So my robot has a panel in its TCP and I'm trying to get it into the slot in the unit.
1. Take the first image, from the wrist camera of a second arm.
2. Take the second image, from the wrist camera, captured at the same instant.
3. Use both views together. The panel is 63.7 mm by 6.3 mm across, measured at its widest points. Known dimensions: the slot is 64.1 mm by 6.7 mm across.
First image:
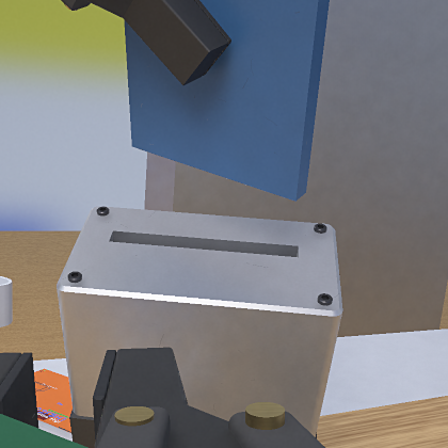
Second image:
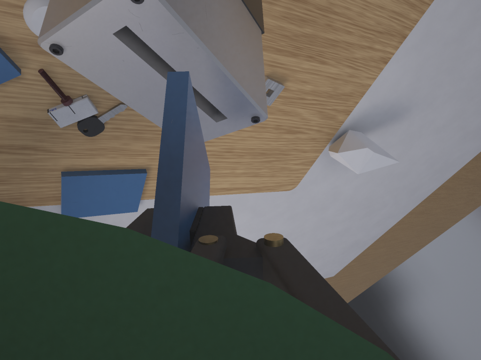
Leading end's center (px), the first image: (213, 168)
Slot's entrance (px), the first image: (203, 243)
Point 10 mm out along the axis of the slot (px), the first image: (204, 218)
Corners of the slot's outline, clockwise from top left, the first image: (112, 230), (298, 246), (298, 257), (108, 241)
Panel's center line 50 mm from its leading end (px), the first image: (217, 5)
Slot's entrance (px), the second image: (180, 83)
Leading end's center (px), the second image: (193, 131)
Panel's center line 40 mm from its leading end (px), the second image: (188, 233)
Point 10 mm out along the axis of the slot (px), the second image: (179, 103)
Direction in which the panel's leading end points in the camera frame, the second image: [-0.02, -0.90, 0.43]
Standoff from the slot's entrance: 25 mm
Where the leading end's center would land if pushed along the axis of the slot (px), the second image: (195, 80)
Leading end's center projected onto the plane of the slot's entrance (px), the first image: (210, 233)

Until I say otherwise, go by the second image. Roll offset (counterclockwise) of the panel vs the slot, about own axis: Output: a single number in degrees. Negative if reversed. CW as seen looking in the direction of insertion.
-29

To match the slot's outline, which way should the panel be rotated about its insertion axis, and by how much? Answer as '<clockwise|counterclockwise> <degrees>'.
counterclockwise 29

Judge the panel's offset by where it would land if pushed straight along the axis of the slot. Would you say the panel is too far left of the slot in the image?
No

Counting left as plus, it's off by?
-6 mm

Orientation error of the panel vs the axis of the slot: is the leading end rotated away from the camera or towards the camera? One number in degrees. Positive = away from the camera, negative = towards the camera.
1

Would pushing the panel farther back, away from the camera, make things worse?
No

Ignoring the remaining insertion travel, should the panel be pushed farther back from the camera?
Yes.

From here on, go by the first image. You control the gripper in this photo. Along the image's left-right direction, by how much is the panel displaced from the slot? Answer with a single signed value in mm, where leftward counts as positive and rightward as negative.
-2 mm

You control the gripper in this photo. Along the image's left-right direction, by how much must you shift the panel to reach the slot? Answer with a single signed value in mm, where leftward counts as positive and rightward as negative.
+2 mm
